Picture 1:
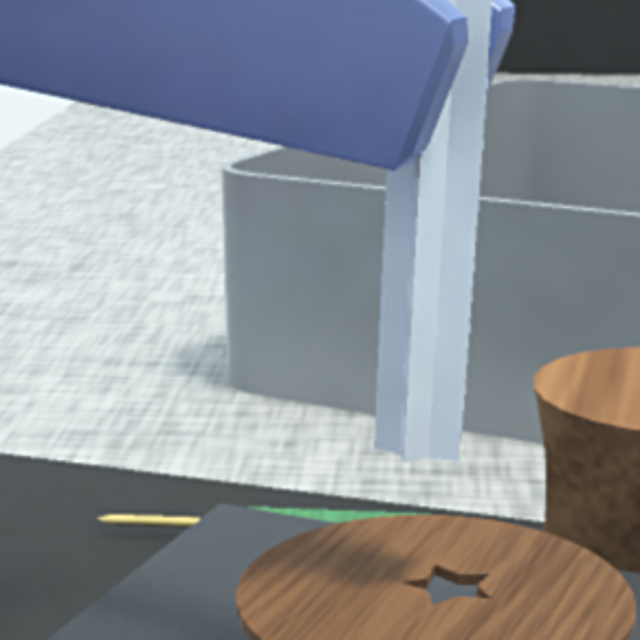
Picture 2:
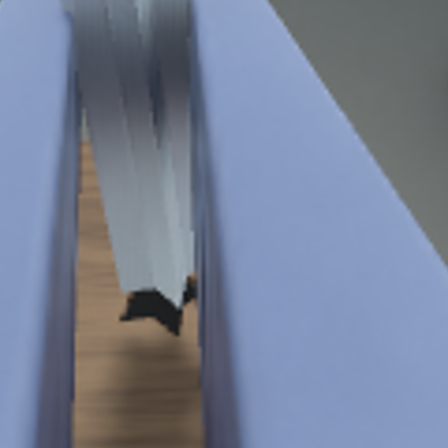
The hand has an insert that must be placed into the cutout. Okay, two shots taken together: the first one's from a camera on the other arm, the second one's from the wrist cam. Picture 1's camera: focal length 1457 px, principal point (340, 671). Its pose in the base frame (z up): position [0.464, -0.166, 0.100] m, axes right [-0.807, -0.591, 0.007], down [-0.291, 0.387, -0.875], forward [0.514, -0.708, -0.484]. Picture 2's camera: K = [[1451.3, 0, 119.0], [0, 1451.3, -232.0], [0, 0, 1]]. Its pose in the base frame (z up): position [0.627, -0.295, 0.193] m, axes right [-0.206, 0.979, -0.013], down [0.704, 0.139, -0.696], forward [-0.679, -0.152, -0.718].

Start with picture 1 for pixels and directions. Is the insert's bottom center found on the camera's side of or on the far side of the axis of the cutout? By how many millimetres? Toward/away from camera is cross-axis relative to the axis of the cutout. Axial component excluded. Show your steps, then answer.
Picture 1: bottom at (421, 451), cutout at (449, 583)
Picture 2: bottom at (163, 261), cutout at (159, 290)
Let g be the gap along the axis, d the offset away from picture 1's camera, and s the offset to the right in picture 1
s ≈ -4.2 mm
In picture 1 it looks 15.9 mm out along the axis: 0.9 g + 0.43 d + 0.01 s = 15.9
In picture 2 it looks 0.3 mm across the axis (right is positive): -0.93 d - 0.38 s = 0.3
Solving: g = 17.0 mm, d = 1.4 mm
So: far side, 1.4 mm

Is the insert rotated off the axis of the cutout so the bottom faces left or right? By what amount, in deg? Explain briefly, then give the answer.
Bottom at (421, 451)
30 mm back along its center line: (437, 192)
If it were straight, that would be at (430, 195)
The difference has a component of 6.0 px right
At about 8.97 px/mm, that's 6.0 / 8.97 = 0.7 mm
Its top leans asin(0.7 / 30) = 1° that way, so its bottom points left
So: left, 1°

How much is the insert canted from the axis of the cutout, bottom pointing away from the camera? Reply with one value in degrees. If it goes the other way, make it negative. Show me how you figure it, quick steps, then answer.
Bottom at (421, 451)
30 mm back along its center line: (437, 192)
If it were straight, that would be at (430, 195)
The difference has a component of 3.9 px away from the camera
At about 1.75 px/mm, that's 3.9 / 1.75 = 2.2 mm
Its top leans asin(2.2 / 30) = 4° that way, so its bottom points towards the camera
So: -4
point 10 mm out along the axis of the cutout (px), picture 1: (453, 510)
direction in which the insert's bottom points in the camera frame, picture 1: [-0.03, 0.91, 0.42]
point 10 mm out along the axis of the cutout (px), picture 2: (160, 252)
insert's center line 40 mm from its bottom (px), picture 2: (132, 66)
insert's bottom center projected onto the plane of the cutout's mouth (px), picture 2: (161, 325)
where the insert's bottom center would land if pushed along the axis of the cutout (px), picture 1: (416, 577)

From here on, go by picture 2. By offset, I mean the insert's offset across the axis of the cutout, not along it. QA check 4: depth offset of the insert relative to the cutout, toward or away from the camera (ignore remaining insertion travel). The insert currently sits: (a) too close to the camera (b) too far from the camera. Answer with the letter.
a

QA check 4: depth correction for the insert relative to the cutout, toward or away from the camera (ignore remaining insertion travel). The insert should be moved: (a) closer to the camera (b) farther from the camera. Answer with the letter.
b
